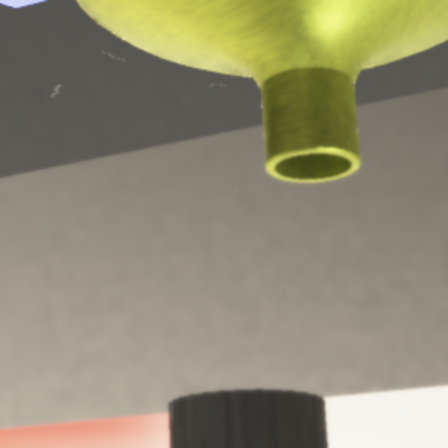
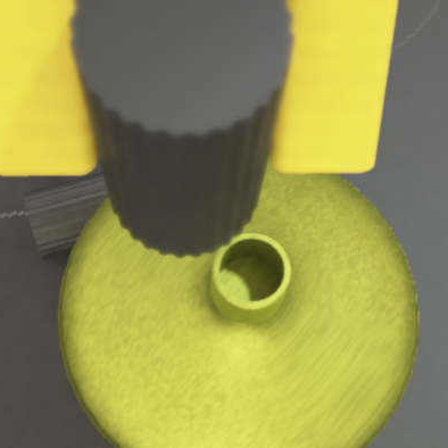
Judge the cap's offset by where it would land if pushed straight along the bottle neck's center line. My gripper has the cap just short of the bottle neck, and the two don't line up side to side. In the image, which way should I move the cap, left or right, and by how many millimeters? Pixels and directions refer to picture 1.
Right, 8.2 mm

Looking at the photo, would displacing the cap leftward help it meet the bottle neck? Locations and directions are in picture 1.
No

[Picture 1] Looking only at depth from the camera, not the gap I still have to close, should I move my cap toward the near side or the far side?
Toward the far side.

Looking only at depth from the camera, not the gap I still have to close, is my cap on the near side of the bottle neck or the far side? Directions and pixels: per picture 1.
It's on the near side.

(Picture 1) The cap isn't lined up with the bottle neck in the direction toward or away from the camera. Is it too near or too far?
Too near
